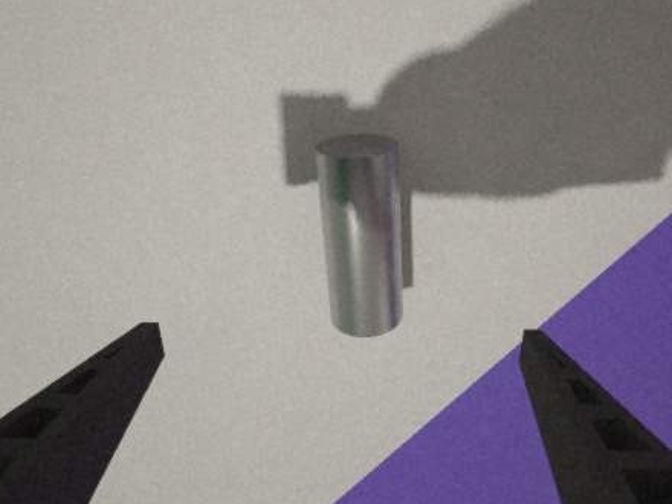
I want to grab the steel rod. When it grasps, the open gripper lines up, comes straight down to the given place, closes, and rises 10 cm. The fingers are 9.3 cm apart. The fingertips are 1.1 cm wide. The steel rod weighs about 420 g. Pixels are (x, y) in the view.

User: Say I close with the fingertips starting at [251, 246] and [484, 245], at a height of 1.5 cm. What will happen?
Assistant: It's held firmly, and lifts cleanly.
